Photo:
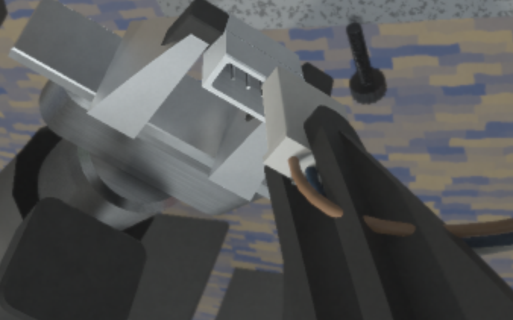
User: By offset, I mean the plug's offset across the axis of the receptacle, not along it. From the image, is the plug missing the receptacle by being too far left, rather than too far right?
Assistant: No
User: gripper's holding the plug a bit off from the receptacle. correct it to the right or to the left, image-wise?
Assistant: to the left
